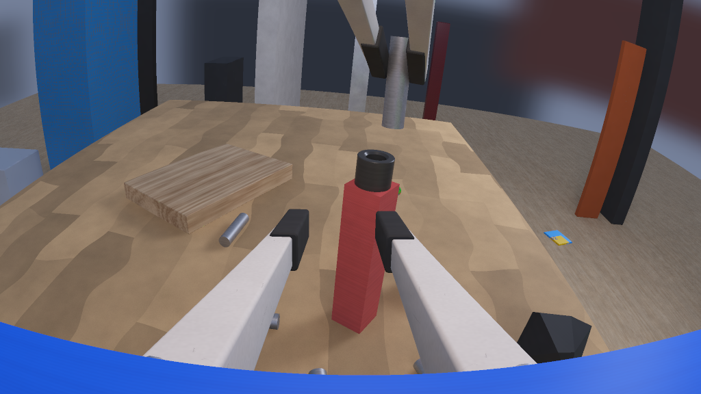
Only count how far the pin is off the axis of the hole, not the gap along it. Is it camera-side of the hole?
Yes.

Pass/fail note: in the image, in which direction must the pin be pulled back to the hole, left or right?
Left

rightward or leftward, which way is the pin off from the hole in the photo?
rightward

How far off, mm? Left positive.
-7.0 mm
